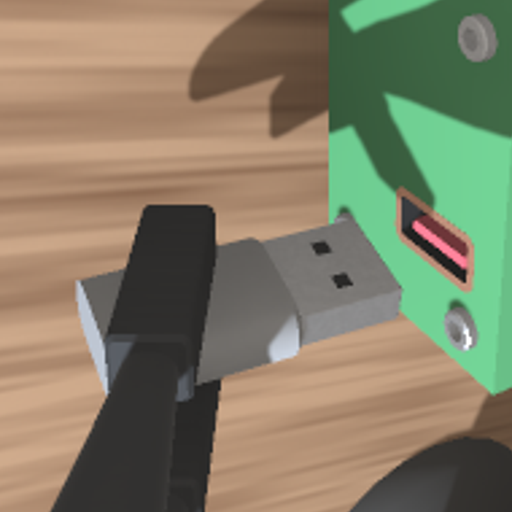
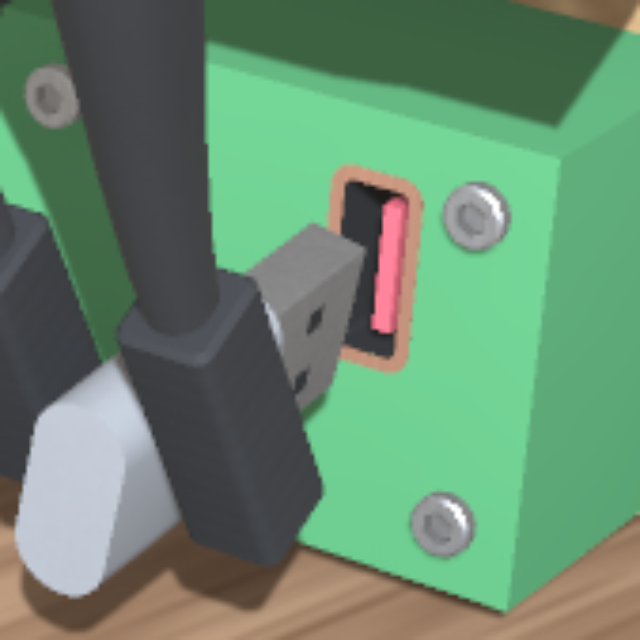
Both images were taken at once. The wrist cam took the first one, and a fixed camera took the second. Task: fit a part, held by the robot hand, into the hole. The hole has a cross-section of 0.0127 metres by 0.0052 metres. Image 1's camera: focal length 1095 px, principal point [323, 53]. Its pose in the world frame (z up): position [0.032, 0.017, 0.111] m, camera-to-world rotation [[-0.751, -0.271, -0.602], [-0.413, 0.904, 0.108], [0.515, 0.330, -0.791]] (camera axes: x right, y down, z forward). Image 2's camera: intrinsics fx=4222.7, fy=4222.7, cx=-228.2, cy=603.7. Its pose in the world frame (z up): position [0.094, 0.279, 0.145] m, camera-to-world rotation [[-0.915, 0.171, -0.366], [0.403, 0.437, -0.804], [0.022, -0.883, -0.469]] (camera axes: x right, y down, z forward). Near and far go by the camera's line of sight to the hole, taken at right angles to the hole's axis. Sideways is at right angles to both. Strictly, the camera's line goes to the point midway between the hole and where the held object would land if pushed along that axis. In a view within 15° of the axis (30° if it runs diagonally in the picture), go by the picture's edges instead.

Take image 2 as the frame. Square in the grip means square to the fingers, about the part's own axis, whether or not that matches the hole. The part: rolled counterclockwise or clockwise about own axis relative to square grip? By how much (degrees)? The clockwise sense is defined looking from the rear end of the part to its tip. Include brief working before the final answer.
Across its tip, its midline runs from [296, 289] to [350, 317]
Square in the fingers, that would run from [295, 295] to [351, 312]
So it's rolled about 11° clockwise
So: Clockwise, 11°
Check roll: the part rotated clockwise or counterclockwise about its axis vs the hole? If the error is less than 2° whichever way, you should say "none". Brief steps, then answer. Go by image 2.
Across its tip, its midline runs from [296, 289] to [350, 317]
Matched to the hole, that would run from [295, 295] to [351, 312]
So it's rolled about 11° clockwise
So: Clockwise
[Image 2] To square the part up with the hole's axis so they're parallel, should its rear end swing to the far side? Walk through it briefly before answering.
If it were straight, the part would be seen about 36° from end-on
It's seen about 41° from end-on
Its rear end leans 41 - 36 = 5° to the far side, so its tip points to the near side
So: No
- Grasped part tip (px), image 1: [376, 266]
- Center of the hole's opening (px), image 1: [433, 238]
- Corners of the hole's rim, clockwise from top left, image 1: [401, 194], [468, 244], [466, 285], [400, 232]
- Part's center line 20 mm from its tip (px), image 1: [204, 312]
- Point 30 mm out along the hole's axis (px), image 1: [192, 321]
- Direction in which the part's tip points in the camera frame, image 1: [0.91, -0.16, 0.39]
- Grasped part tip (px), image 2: [323, 303]
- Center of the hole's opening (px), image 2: [370, 269]
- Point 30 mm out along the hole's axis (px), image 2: [140, 408]
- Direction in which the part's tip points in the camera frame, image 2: [0.61, -0.45, 0.65]
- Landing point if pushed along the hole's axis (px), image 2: [381, 268]
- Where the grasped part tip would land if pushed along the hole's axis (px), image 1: [434, 246]
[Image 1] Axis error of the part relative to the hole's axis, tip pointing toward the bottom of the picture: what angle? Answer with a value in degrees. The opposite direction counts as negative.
4
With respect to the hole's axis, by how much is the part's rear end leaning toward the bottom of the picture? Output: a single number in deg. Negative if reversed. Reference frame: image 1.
-4
